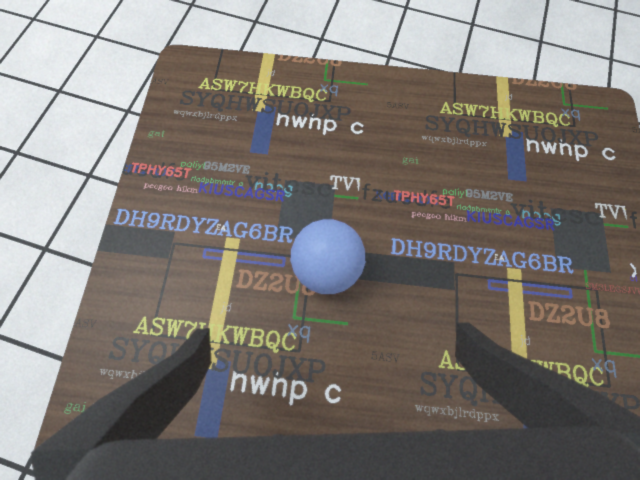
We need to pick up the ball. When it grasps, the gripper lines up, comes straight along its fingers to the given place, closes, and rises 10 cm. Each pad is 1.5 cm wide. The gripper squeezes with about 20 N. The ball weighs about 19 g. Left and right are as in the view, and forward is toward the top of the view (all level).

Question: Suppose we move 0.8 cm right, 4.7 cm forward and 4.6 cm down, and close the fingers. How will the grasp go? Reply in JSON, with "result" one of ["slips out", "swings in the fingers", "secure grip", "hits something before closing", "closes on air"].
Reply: {"result": "secure grip"}

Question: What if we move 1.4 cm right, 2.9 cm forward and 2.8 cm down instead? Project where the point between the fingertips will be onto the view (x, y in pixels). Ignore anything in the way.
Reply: (358, 289)

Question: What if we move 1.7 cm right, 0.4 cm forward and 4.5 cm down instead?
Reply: (361, 344)

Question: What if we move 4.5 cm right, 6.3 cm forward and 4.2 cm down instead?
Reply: (407, 238)
